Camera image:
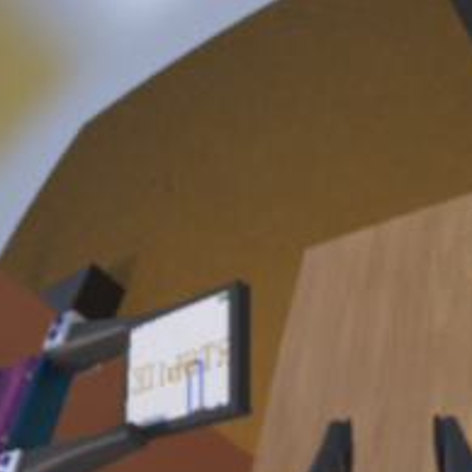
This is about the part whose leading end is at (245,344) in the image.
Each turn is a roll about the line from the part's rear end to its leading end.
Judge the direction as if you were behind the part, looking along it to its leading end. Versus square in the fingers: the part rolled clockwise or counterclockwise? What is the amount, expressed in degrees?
Clockwise, 17.9 deg

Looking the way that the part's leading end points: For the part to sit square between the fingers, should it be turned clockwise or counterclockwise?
Counterclockwise

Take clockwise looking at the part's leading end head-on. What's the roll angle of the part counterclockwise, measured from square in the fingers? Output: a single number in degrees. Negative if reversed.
17.9
